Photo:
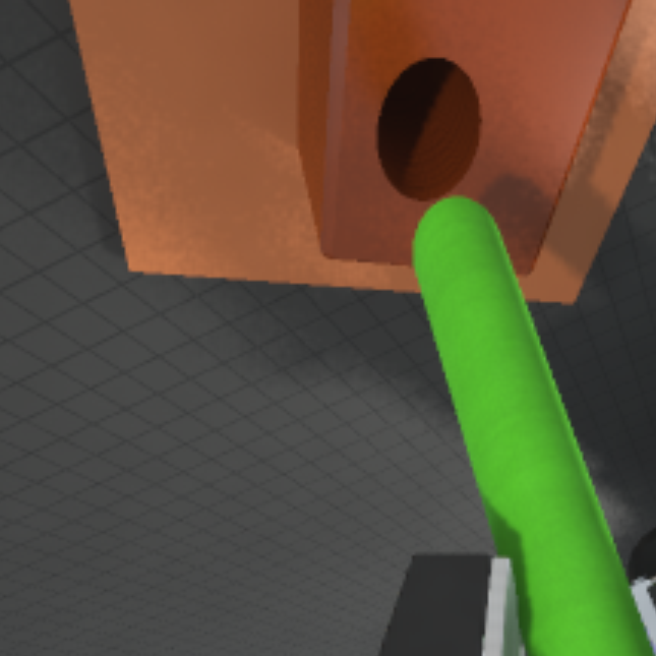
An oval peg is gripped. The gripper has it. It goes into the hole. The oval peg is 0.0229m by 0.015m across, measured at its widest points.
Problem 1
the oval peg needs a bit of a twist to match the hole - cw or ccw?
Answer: cw

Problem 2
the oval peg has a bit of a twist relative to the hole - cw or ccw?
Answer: ccw

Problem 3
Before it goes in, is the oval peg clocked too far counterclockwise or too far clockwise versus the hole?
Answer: counterclockwise

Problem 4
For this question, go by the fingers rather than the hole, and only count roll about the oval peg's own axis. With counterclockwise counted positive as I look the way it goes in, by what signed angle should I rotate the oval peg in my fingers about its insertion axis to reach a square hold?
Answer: 6°

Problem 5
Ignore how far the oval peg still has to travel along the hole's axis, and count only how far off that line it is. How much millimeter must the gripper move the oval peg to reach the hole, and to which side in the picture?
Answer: 1.9 mm to the right

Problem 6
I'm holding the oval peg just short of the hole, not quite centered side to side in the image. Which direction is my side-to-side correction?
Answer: Rightward.

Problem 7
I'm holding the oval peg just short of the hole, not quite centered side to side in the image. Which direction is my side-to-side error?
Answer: Leftward.

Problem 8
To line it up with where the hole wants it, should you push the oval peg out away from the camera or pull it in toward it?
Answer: Pull in
